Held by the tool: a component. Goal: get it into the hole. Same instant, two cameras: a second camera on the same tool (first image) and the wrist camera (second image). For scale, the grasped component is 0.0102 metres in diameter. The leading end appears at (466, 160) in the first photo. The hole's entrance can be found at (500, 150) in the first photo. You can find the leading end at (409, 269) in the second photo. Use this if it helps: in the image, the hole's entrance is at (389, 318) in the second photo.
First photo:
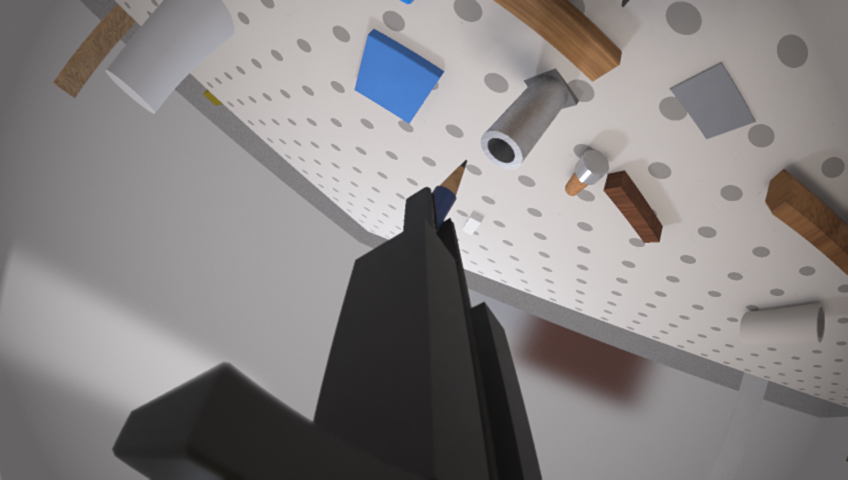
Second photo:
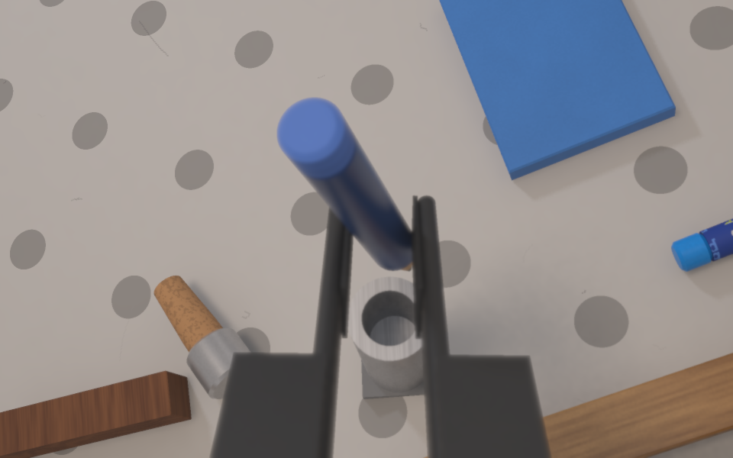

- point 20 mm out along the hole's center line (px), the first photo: (477, 179)
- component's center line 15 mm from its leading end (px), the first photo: (450, 186)
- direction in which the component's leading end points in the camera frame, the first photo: [0.50, -0.82, 0.27]
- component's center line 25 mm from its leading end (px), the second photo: (388, 240)
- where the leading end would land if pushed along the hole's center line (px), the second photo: (410, 282)
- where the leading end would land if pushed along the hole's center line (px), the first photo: (481, 144)
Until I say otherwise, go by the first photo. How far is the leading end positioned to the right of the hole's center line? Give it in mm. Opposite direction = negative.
-8.6
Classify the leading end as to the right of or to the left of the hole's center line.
left
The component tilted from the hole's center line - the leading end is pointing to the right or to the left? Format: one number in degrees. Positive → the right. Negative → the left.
-8
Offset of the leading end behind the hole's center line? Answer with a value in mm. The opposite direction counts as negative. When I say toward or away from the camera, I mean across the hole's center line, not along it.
5.9
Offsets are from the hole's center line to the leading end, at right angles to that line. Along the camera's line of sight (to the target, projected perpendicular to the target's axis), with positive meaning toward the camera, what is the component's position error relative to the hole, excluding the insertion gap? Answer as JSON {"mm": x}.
{"mm": -5.9}
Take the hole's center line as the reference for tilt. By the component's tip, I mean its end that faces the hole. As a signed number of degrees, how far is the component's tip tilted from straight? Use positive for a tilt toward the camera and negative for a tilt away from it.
+2°
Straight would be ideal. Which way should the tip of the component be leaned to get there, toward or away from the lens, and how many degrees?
Away from the lens, 2°
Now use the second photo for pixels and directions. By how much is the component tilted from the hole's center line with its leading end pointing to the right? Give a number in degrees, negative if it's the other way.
8
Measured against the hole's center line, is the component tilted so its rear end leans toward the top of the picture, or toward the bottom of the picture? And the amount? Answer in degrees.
1° down
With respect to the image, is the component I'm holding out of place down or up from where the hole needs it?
up
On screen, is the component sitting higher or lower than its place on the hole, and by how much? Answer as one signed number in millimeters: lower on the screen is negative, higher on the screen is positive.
+9.0 mm
